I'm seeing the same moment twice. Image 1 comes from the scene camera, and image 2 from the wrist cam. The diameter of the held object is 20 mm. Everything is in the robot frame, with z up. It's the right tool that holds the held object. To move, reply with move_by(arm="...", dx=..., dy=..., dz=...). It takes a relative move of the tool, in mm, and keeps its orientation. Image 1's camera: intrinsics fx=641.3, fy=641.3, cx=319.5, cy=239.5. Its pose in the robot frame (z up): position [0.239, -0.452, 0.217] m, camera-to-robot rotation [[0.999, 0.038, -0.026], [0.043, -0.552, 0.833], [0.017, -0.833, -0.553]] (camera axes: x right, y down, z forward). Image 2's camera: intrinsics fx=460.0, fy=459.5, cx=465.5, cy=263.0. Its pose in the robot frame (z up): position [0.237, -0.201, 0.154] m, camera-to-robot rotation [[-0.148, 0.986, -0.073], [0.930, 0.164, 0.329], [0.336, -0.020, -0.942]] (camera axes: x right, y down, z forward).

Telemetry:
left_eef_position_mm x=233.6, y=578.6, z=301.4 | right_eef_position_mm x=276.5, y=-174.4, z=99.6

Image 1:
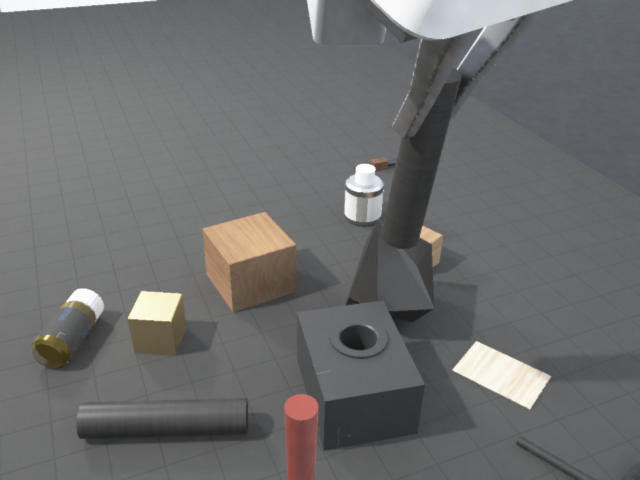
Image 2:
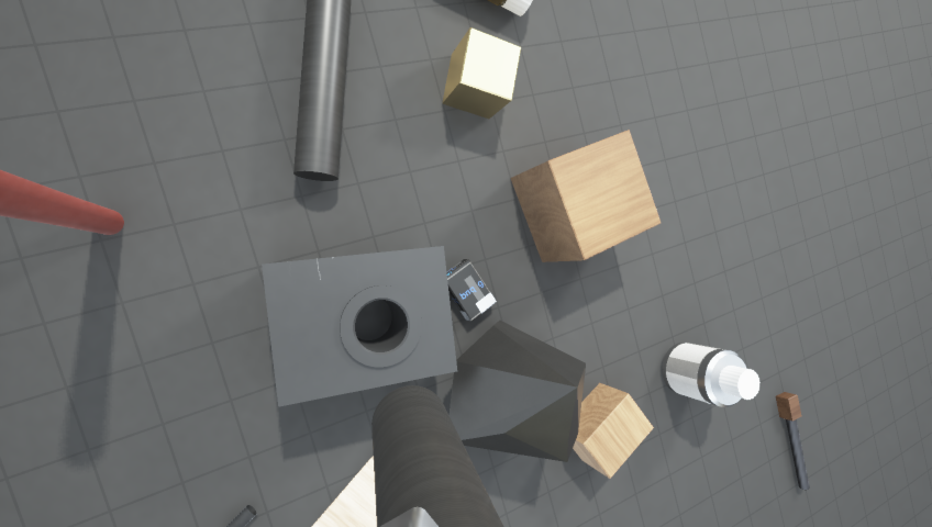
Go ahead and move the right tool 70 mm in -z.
move_by(arm="right", dx=0.0, dy=0.0, dz=-70.0)

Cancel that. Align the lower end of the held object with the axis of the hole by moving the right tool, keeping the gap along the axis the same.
move_by(arm="right", dx=-18.0, dy=1.6, dz=0.0)
